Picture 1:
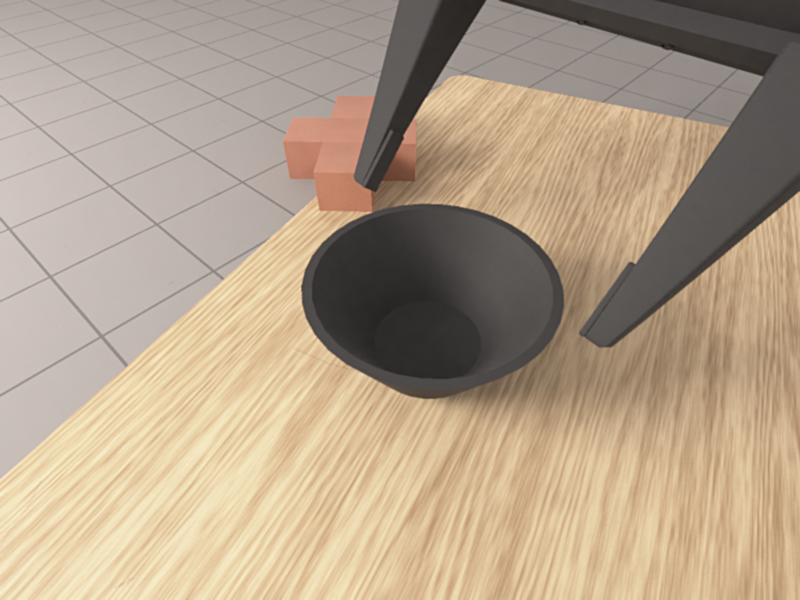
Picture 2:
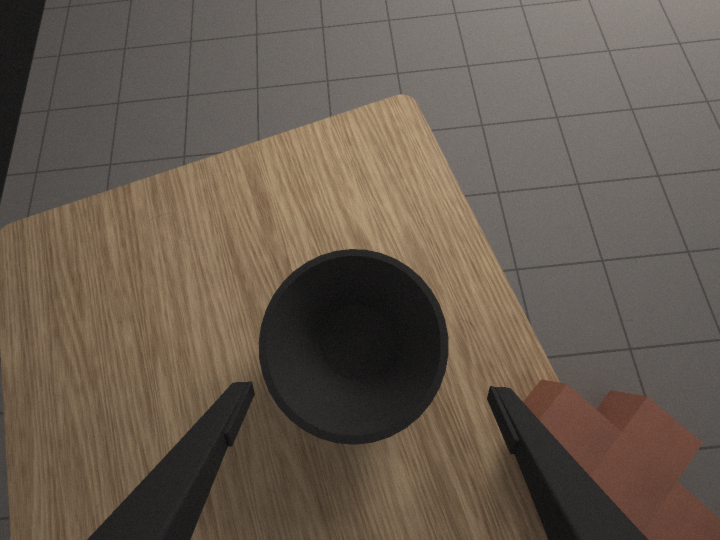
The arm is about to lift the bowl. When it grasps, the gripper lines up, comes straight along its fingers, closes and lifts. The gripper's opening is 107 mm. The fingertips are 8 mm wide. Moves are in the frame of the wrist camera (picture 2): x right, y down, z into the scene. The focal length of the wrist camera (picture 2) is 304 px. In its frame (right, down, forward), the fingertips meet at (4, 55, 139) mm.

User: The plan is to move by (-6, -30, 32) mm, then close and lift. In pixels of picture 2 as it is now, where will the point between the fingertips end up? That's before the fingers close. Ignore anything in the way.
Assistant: (357, 314)

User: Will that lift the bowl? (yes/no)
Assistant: yes
